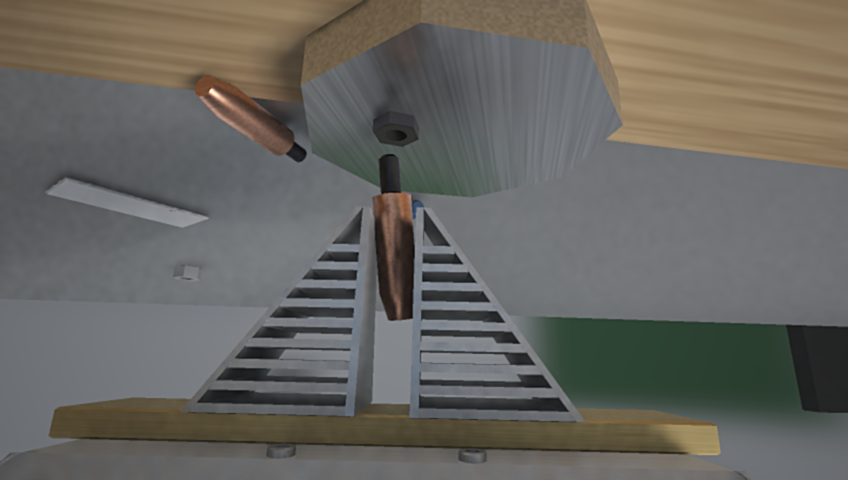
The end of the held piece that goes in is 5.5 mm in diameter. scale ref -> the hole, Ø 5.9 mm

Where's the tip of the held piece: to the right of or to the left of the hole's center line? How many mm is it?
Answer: 1.7 mm left

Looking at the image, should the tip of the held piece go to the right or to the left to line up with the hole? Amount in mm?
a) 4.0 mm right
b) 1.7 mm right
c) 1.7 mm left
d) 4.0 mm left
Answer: b

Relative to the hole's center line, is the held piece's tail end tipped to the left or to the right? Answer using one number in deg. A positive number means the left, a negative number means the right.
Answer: -7

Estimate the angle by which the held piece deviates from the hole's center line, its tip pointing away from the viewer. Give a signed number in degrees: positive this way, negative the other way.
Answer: -10
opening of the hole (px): (396,135)
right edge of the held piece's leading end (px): (395,155)
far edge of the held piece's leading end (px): (388,158)
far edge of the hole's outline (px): (395,140)
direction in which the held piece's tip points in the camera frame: [-0.08, -0.99, 0.07]
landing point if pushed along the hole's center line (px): (389,136)
